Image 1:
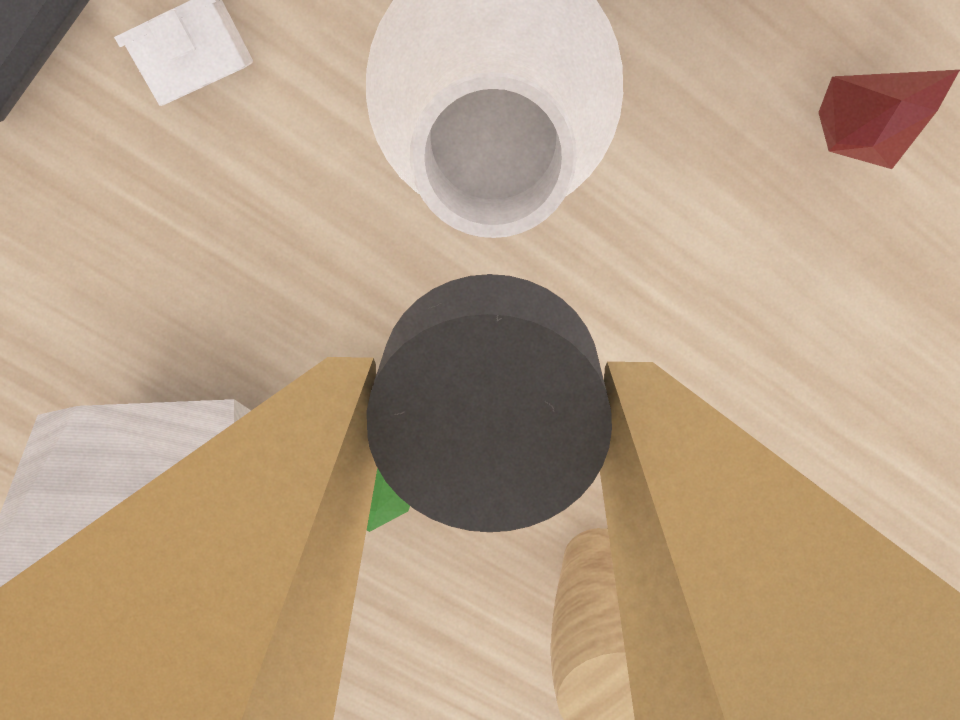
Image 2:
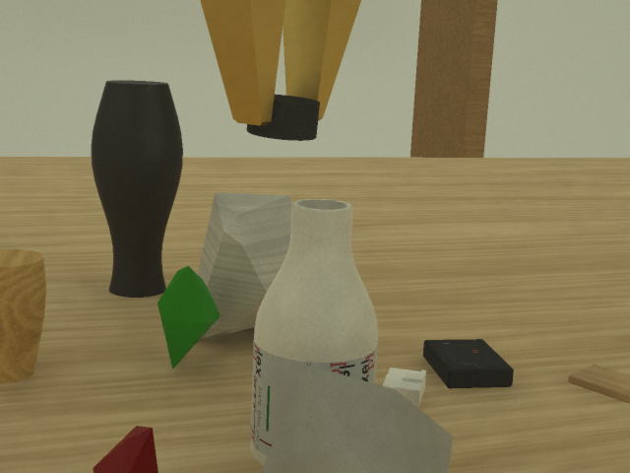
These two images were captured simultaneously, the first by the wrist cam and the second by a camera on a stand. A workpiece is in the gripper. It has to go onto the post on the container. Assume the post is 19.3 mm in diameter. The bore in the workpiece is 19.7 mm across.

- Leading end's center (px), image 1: (490, 377)
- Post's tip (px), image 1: (493, 159)
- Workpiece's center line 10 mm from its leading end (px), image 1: (488, 421)
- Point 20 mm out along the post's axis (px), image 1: (492, 213)
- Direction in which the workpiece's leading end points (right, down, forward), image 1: [0.02, -0.40, 0.92]
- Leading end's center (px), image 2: (281, 134)
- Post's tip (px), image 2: (322, 204)
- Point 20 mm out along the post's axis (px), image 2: (325, 141)
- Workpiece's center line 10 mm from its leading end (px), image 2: (284, 103)
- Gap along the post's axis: 20.3 mm
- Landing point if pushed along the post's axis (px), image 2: (279, 196)
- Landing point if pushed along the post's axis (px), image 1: (491, 299)
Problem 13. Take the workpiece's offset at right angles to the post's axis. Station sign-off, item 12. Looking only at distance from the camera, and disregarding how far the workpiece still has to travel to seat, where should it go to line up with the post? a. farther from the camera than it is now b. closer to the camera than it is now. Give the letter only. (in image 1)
b
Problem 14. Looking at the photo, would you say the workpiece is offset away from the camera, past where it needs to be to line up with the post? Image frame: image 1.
Yes
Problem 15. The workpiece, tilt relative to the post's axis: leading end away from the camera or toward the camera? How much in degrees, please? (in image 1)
4° away
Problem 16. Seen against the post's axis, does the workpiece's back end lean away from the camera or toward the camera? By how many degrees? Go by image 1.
4° toward
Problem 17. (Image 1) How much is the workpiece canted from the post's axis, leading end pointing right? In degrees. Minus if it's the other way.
1
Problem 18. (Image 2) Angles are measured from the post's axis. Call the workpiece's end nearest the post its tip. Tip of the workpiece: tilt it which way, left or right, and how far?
3° to the right
